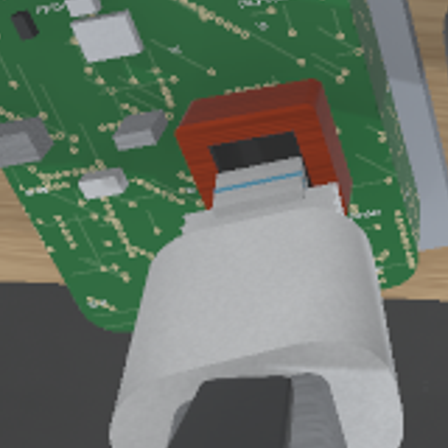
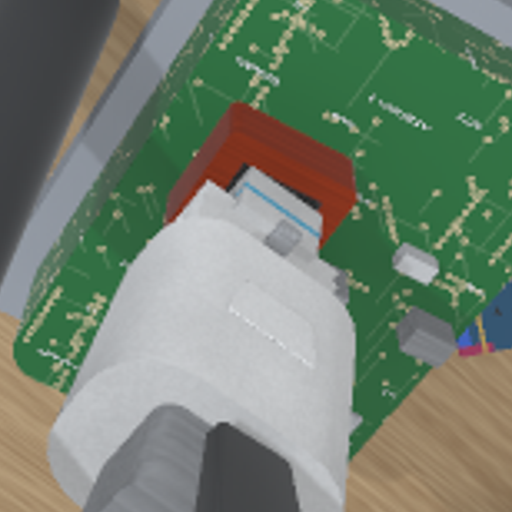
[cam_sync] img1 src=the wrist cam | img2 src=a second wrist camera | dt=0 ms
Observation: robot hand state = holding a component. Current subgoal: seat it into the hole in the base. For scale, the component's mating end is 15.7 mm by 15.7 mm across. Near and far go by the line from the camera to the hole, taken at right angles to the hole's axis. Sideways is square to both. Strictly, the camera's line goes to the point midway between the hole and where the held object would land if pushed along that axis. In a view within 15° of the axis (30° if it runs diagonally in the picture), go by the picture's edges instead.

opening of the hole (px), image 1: (264, 174)
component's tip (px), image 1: (269, 197)
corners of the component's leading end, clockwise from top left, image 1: (219, 173), (298, 156), (315, 219), (240, 236)
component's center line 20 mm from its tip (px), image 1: (267, 259)
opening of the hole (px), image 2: (259, 215)
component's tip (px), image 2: (262, 218)
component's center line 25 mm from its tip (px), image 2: (239, 308)
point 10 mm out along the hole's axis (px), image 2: (259, 252)
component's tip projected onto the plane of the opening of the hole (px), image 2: (262, 203)
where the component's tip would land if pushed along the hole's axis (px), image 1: (272, 184)
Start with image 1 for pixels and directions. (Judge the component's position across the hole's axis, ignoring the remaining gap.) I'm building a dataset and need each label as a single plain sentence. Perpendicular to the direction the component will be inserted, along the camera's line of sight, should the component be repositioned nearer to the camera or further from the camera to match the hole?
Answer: It should be repositioned nearer to the camera.
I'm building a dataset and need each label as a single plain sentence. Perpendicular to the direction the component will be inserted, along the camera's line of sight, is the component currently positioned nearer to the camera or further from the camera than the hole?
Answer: It is positioned further from the camera.
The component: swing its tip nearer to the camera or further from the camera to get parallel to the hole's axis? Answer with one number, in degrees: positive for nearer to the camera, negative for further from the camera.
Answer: 5.4
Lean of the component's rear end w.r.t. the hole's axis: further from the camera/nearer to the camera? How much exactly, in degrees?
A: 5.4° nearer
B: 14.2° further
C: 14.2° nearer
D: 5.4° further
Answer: A
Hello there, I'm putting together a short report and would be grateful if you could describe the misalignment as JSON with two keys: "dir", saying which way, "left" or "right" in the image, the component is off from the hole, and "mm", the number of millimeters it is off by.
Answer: {"dir": "right", "mm": 2}
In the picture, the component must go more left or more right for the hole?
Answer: More left
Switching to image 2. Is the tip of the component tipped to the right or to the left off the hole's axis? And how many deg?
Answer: 8.5° right
